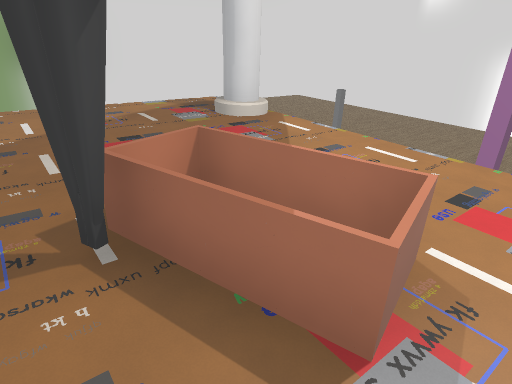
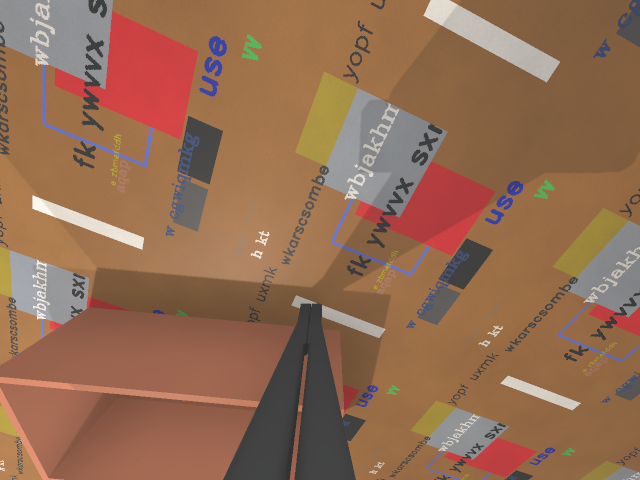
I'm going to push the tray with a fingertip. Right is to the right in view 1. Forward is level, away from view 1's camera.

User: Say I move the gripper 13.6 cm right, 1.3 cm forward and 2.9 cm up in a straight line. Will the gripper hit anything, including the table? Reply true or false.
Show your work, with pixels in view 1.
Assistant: Path of the gripper's tip: (95, 243) to (347, 192)
Height above the table: 0.7 cm to 3.6 cm
After 2.4 cm, a finger hits the tray at (149, 167).
Answer: true
